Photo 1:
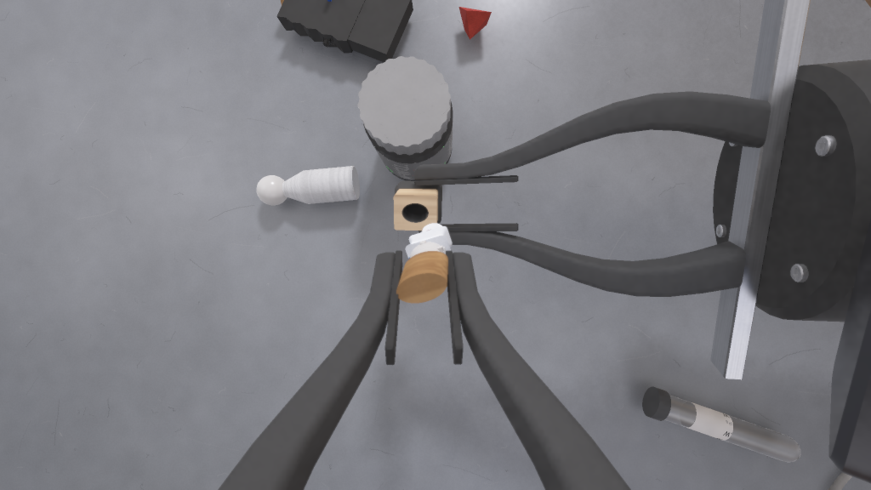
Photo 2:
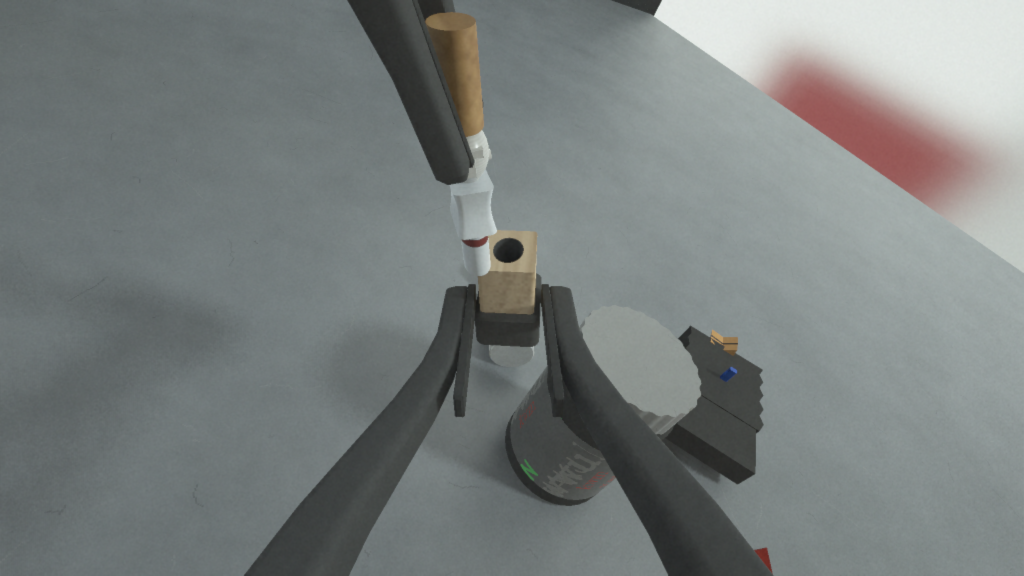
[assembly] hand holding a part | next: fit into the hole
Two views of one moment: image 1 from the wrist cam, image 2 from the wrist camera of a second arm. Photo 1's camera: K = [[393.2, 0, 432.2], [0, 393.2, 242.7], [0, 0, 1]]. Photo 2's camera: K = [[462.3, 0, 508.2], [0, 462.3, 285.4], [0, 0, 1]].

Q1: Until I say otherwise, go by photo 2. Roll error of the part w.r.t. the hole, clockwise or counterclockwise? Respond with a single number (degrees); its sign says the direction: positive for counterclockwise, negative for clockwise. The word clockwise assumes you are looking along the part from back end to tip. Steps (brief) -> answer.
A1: Across its tip, its midline runs from (465, 267) to (490, 262)
Matched to the hole, that would run from (464, 265) to (490, 265)
So it's rolled about 19° counterclockwise
Answer: +19
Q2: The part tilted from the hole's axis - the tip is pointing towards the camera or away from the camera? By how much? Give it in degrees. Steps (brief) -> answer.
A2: If it were straight, the part would be seen about 50° from end-on
It's seen about 52° from end-on
Its back end leans 52 - 50 = 2° away from the camera, so its tip points towards the camera
Answer: Towards, 2°
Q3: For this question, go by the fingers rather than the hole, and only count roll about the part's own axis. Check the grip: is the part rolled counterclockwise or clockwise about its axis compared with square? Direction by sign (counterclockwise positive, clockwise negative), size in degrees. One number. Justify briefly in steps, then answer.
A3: Across its tip, its midline runs from (465, 267) to (490, 262)
Square in the fingers, that would run from (464, 265) to (490, 265)
So it's rolled about 19° counterclockwise
Answer: +19
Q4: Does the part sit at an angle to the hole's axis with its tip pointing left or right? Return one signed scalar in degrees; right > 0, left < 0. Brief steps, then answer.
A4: Tip at (477, 265)
30 mm back along its center line: (462, 130)
If it were straight, that would be at (467, 131)
The difference has a component of 4.8 px left
At about 5.8 px/mm, that's 4.8 / 5.8 = 0.8 mm
Its back end leans asin(0.8 / 30) = 2° that way, so its tip points right
Answer: +2
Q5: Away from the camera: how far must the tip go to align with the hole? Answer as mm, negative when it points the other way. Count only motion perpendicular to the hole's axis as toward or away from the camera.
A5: +5.2
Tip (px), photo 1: (432, 230)
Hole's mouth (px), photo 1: (415, 213)
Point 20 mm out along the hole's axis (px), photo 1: (409, 227)
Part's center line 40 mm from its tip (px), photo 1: (423, 276)
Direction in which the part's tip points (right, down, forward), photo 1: [0.06, -0.32, 0.94]
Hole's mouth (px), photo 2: (508, 249)
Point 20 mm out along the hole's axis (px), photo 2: (507, 169)
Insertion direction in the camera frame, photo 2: [0.01, 0.74, 0.67]
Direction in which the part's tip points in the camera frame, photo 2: [0.04, 0.75, 0.66]
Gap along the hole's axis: 0.3 mm
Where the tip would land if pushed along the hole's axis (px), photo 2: (477, 266)
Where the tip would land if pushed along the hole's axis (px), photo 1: (432, 230)
